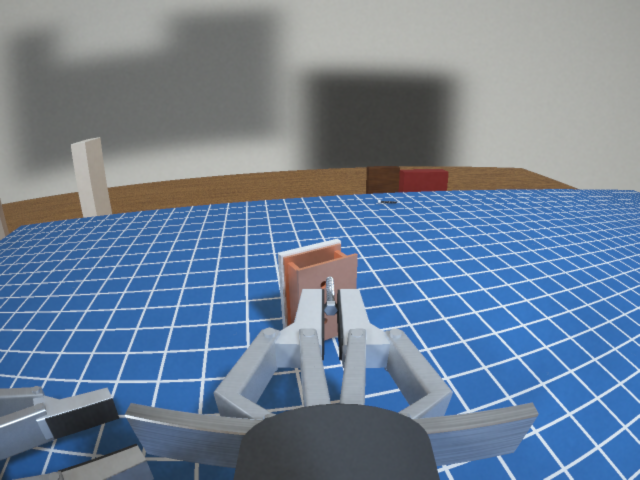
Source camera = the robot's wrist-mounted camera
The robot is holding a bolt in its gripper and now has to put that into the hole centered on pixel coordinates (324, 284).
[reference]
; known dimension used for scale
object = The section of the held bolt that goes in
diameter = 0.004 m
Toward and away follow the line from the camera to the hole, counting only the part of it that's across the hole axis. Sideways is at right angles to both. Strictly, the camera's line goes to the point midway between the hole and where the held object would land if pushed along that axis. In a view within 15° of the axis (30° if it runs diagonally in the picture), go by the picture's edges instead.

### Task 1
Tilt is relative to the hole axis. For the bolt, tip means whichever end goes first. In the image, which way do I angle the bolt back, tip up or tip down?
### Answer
Tip down

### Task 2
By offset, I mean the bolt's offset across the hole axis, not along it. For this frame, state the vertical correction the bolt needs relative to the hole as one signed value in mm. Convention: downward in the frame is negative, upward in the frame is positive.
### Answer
-4.1 mm

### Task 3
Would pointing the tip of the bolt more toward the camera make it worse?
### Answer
No

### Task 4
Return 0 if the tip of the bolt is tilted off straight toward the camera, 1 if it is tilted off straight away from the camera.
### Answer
1

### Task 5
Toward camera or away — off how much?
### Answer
8.0 mm toward the camera.

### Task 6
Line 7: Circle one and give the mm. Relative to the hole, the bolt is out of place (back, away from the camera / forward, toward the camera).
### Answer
Forward, toward the camera, 8.0 mm

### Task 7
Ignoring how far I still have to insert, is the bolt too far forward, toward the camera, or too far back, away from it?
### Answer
It's too far forward.
